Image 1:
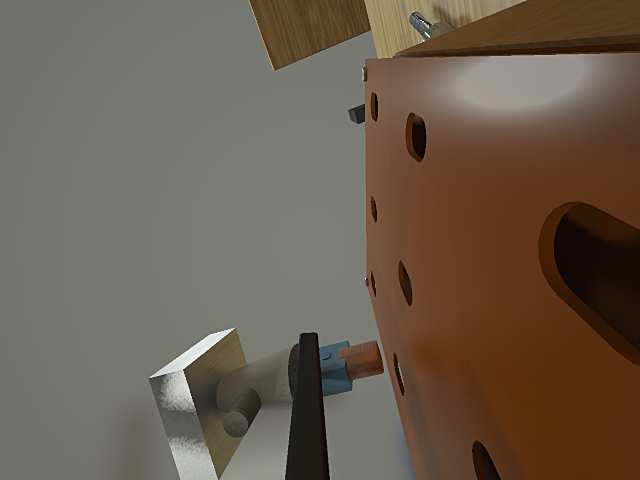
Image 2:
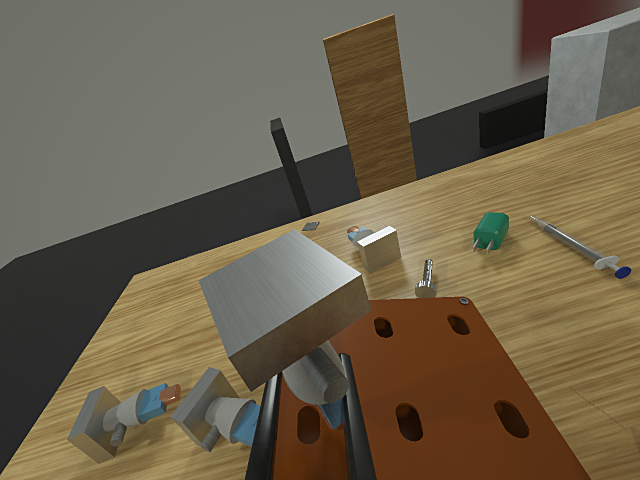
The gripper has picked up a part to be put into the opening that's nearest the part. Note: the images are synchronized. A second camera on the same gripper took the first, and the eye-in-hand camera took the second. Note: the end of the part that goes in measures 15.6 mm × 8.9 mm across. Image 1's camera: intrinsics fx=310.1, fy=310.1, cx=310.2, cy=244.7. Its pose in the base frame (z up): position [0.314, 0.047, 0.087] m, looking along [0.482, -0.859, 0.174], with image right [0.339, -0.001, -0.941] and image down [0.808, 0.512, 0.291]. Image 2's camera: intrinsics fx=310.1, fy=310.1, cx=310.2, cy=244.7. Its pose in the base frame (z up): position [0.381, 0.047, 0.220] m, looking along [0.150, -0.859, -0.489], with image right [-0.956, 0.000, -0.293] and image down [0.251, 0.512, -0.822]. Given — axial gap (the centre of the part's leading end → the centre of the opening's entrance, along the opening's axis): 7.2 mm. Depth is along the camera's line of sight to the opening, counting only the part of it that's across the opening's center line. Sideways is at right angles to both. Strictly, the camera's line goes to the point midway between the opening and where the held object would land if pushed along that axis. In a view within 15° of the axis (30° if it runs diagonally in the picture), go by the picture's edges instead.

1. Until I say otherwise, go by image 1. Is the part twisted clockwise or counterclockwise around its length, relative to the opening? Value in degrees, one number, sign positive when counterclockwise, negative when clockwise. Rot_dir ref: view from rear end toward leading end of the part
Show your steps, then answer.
Across its leading end, its midline runs from (376, 344) to (383, 367)
Matched to the opening, that would run from (377, 348) to (382, 363)
So it's rolled about 29° counterclockwise
Answer: 29
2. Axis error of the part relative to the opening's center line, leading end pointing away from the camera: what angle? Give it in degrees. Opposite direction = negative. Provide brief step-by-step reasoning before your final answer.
If it were straight, the part would be seen about 83° from end-on
It's seen about 94° from end-on
Its rear end leans 94 - 83 = 11° away from the camera, so its leading end points towards the camera
Answer: -11
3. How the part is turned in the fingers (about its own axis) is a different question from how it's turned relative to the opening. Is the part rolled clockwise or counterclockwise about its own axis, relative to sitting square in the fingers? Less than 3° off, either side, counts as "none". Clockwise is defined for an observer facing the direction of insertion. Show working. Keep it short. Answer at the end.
Across its leading end, its midline runs from (376, 344) to (383, 367)
Square in the fingers, that would run from (377, 348) to (382, 363)
So it's rolled about 29° counterclockwise
Answer: Counterclockwise
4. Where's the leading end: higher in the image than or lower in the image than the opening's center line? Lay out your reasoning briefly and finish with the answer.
Leading end at (380, 355), opening at (398, 373)
Gap along the axis ≈ 7.2 mm
Pushed straight in, it lands at (400, 354)
Its miss has a component of 18.8 px up in the image
Scale that way ≈ 2.94 px/mm
Offset = 18.8 / 2.94 = 6.4 mm
Answer: Higher
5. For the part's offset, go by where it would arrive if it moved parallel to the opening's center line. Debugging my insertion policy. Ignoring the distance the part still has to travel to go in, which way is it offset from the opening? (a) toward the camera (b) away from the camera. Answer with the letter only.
a
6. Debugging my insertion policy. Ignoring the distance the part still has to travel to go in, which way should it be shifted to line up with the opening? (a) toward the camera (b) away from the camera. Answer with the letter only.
b
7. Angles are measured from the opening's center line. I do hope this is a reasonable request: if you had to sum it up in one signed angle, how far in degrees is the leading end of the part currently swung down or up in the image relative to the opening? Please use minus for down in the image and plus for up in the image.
+9°
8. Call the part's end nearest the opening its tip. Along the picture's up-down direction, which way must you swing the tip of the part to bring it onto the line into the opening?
Downward
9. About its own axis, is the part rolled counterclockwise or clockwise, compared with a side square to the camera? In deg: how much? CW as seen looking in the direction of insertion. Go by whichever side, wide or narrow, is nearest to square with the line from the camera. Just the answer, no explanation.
Clockwise, 23°
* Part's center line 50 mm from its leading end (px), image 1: (254, 385)
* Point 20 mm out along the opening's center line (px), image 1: (345, 376)
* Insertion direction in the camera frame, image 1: [1.00, -0.09, -0.05]
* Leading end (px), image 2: (333, 414)
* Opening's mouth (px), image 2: (308, 423)
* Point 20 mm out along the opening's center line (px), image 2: (305, 395)
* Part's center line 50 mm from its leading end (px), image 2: (295, 333)
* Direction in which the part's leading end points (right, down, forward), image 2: [0.30, 0.82, 0.49]
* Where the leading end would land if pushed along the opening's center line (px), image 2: (334, 424)
